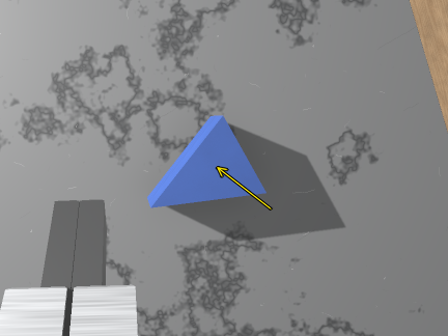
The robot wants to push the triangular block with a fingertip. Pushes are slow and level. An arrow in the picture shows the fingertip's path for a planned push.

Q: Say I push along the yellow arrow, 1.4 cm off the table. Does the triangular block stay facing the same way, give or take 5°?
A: No.
